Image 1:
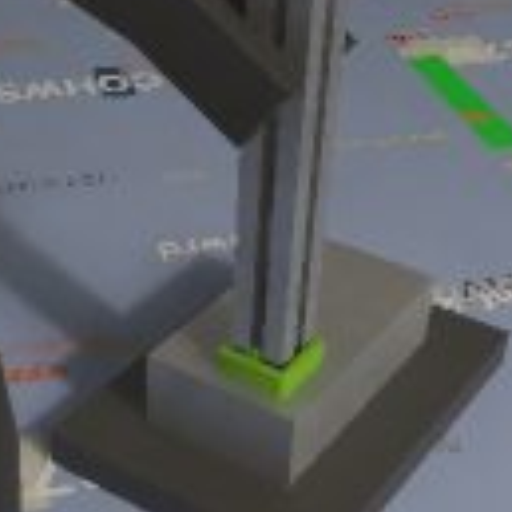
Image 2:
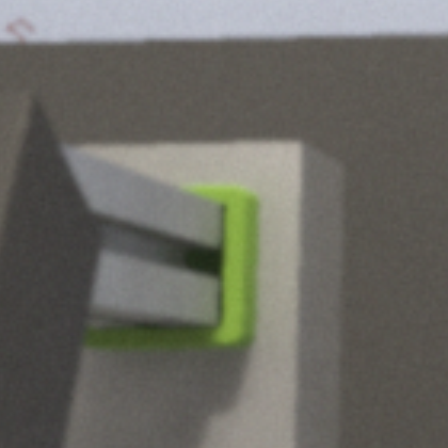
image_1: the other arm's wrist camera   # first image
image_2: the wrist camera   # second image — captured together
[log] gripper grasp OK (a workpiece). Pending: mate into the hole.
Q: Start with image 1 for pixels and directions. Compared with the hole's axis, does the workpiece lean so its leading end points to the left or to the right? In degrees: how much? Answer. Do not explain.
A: 0°
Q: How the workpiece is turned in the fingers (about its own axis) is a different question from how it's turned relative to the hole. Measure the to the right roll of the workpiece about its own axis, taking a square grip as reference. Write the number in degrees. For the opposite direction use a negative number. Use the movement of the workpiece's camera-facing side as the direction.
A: -3
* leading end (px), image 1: (272, 340)
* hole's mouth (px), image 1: (271, 344)
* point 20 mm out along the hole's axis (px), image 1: (276, 277)
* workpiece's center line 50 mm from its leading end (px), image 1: (286, 158)
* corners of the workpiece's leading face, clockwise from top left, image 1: (230, 344), (263, 316), (313, 336), (282, 366)
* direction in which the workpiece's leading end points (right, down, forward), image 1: [-0.02, 0.78, 0.63]
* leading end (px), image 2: (158, 264)
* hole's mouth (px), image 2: (162, 266)
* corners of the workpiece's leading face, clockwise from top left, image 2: (100, 205), (221, 203), (217, 324), (95, 327)
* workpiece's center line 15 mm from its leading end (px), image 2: (112, 253)
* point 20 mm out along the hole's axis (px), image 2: (101, 251)
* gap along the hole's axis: 1.3 mm
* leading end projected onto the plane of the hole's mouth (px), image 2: (162, 265)
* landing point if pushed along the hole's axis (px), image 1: (271, 344)
